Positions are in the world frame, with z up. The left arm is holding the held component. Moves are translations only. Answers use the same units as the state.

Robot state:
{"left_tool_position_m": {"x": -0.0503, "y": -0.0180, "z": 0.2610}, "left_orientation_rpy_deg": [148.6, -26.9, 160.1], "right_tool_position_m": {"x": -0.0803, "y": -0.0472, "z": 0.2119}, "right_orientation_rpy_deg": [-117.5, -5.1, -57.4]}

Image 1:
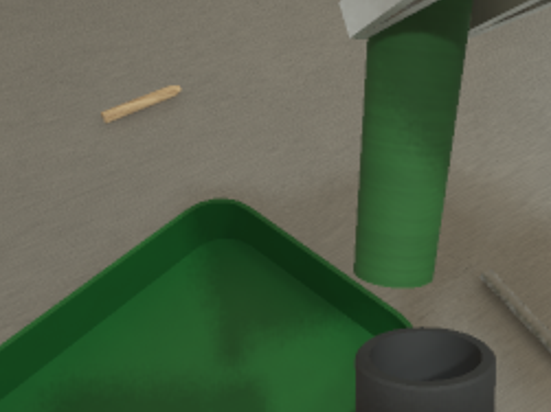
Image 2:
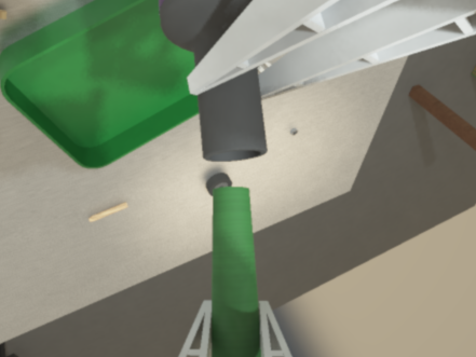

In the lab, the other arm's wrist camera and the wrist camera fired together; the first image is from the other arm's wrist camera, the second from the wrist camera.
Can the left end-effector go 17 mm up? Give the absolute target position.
{"x": -0.0503, "y": -0.0180, "z": 0.2780}
